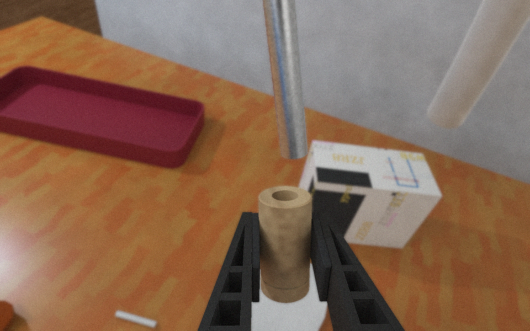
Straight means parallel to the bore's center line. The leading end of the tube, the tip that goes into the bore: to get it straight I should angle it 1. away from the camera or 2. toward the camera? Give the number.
2
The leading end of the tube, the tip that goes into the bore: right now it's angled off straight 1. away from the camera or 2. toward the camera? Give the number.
1
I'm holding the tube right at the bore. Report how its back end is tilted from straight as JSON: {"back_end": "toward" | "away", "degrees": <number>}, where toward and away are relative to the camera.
{"back_end": "toward", "degrees": 7.9}
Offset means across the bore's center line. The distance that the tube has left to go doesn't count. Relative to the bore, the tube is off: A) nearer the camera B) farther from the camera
A
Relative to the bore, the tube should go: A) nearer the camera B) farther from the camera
B
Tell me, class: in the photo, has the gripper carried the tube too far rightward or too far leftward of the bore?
It has carried it too far rightward.
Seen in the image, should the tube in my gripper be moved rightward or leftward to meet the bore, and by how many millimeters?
Leftward, 3 mm
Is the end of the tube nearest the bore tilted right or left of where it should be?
right
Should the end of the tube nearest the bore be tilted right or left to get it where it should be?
left
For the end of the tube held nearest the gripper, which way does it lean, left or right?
left
